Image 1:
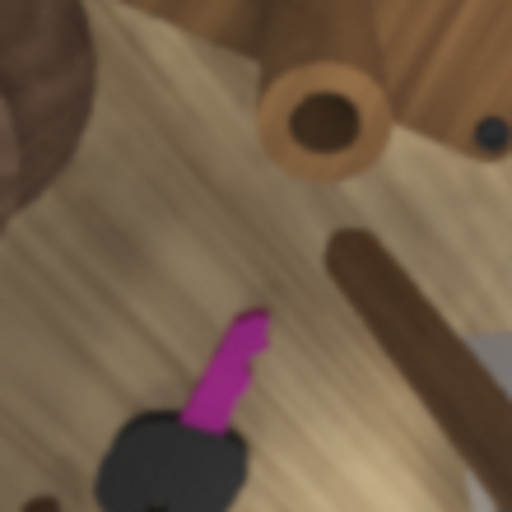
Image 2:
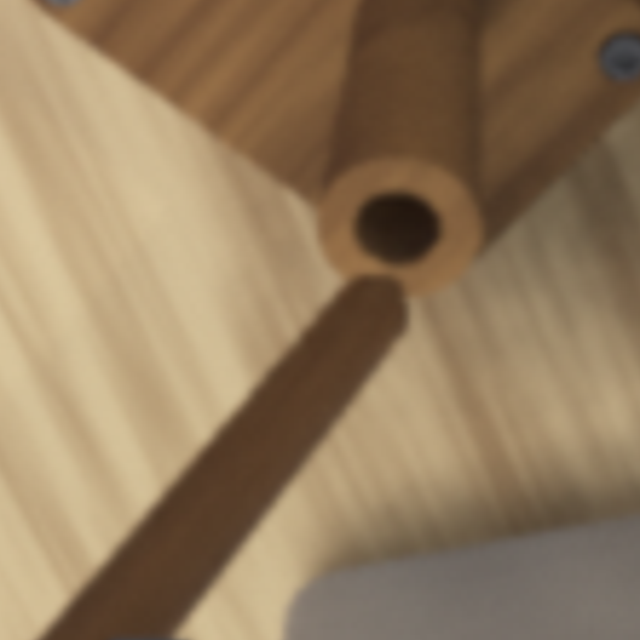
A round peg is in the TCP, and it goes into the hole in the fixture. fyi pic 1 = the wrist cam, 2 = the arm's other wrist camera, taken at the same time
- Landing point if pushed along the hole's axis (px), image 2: (398, 189)
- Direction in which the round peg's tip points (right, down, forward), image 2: [0.52, -0.39, 0.76]
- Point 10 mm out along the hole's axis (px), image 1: (329, 166)

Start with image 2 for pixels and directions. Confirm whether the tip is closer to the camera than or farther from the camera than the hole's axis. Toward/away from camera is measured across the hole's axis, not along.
Closer

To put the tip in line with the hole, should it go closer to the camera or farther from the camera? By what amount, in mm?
4.1 mm farther
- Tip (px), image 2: (389, 289)
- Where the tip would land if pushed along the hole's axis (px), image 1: (333, 157)
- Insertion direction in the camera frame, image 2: [0.25, -0.45, 0.86]
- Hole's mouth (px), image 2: (397, 229)
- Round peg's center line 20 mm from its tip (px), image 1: (419, 341)
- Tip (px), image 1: (340, 239)

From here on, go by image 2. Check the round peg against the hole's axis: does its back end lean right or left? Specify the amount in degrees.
17° left
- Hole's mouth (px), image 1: (325, 124)
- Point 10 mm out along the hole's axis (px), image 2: (392, 283)
